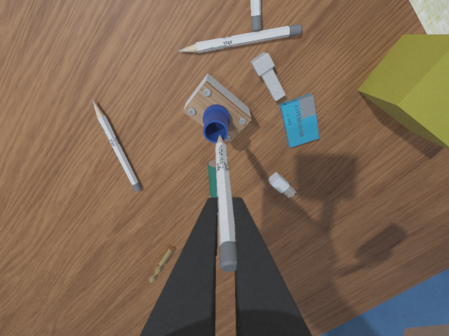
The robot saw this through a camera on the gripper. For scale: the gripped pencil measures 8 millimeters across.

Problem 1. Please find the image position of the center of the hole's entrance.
(215, 132)
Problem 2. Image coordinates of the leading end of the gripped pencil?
(219, 135)
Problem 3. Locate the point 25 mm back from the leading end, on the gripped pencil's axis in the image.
(221, 154)
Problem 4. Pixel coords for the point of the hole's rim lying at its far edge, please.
(215, 141)
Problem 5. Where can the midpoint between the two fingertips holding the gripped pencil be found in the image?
(225, 198)
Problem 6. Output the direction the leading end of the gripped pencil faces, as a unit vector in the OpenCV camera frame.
[-0.07, -0.62, 0.78]
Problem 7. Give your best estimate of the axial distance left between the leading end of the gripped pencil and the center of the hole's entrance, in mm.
0.2 mm
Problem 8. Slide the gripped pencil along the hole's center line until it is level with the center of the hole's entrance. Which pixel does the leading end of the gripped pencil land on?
(219, 135)
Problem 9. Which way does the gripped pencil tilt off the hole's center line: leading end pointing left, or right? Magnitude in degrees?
Left, 3°
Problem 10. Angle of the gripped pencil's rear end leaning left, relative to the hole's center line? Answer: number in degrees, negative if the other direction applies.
-3
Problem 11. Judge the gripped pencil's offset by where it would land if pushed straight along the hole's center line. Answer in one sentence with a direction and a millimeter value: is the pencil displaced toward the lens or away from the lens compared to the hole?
It is displaced 2.3 mm away from the lens.
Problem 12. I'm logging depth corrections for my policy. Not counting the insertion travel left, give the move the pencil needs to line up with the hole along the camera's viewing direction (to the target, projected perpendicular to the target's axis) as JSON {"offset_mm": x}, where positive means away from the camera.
{"offset_mm": -2.3}
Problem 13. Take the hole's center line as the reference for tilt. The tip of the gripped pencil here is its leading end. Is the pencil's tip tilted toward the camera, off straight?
Yes.
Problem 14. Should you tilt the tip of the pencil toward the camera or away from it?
away
